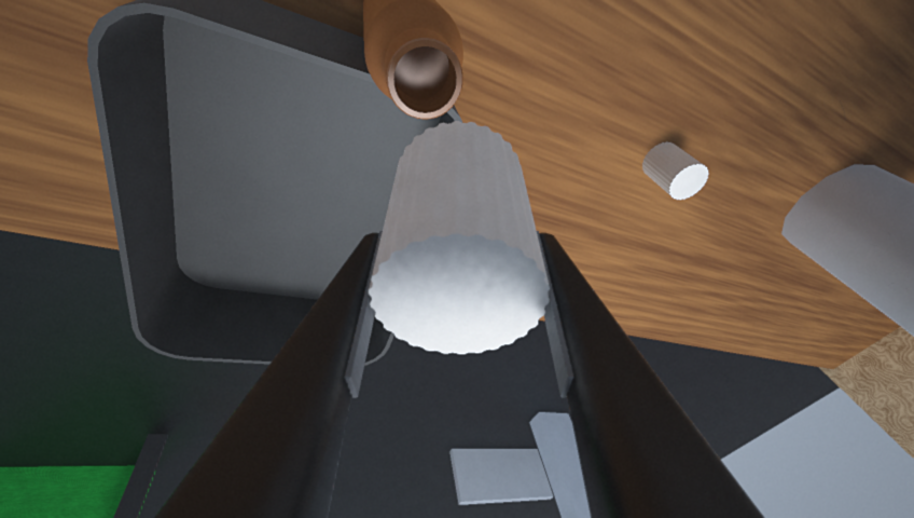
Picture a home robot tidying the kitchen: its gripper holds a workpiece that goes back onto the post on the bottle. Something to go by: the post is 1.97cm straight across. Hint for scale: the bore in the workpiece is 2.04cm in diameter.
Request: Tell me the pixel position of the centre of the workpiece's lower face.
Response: [459, 181]

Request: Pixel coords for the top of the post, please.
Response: [425, 81]

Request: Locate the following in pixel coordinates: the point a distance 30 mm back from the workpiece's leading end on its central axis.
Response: [459, 297]

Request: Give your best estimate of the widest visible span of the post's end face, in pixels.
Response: 82 px

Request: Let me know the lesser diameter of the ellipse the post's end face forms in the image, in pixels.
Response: 77 px

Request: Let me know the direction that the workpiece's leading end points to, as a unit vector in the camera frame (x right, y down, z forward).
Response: [0.00, -0.67, 0.74]

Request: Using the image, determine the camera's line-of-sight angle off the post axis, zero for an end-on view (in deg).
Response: 17 deg

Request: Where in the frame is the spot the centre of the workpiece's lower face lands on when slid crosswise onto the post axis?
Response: [452, 145]

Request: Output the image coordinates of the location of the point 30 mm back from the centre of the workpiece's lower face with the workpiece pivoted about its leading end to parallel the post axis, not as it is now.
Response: [500, 290]

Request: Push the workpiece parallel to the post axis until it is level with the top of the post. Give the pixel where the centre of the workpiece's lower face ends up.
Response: [432, 110]

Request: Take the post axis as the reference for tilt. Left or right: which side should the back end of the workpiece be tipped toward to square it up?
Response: Right

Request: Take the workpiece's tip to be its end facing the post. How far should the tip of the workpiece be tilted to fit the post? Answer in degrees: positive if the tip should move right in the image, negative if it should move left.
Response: -11°

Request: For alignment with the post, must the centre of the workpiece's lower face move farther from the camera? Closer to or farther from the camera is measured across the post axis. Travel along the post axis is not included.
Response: no
